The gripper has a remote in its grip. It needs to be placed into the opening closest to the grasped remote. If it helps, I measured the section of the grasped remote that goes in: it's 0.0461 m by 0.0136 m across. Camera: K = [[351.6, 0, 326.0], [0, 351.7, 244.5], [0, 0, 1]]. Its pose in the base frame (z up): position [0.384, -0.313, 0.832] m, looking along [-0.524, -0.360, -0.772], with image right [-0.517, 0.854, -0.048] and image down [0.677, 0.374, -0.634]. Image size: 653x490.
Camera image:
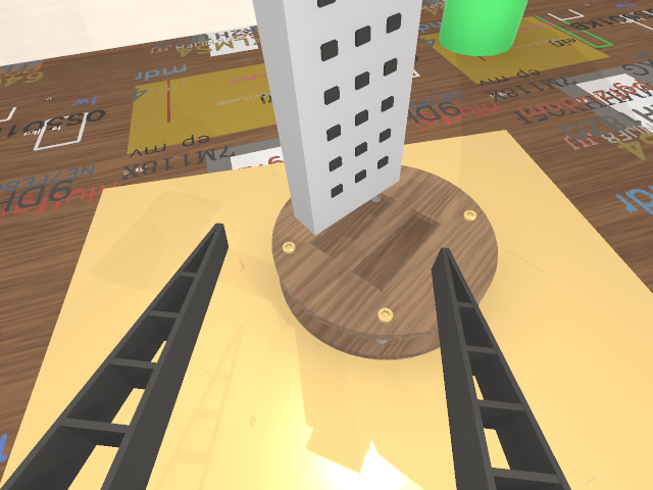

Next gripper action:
Turn the remote 10 deg counterclockwise, as seen from its upper end. Shift the remote 3 mm right and 7 mm to the far side. Then slide it straight in.
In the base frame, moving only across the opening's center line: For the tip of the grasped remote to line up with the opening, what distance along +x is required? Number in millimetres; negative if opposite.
-8
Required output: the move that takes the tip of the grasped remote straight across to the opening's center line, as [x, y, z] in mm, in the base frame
[-7.8, -1.1, 0.0]
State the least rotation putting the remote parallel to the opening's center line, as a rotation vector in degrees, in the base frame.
[0, -1, 0]
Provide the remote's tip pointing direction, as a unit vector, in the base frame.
[-0.02, 0.00, -1.00]
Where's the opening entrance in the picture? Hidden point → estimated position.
[354, 219]
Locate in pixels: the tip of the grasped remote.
[348, 199]
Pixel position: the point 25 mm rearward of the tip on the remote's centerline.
[347, 149]
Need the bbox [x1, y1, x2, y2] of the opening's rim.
[309, 186, 396, 257]
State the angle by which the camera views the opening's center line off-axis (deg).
44
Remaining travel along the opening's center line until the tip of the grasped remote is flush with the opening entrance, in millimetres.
20 mm
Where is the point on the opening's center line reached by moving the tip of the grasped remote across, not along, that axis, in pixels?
[355, 187]
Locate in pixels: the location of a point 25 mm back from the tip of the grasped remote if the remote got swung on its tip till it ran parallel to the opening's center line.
[348, 149]
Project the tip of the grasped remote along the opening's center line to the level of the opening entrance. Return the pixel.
[348, 230]
